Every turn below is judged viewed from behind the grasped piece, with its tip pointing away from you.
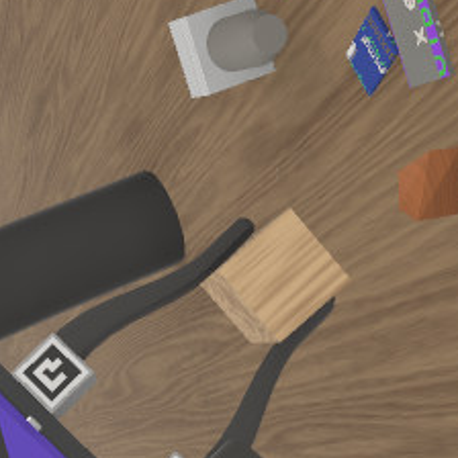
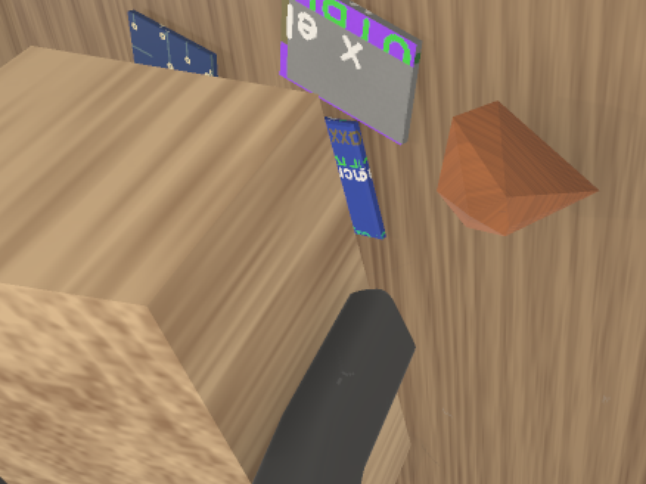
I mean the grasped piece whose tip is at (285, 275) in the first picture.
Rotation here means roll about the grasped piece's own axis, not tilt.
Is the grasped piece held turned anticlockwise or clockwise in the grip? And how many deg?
Anticlockwise, 5°
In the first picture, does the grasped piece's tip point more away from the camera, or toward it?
Toward
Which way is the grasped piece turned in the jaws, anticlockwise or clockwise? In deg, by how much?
Anticlockwise, 5°
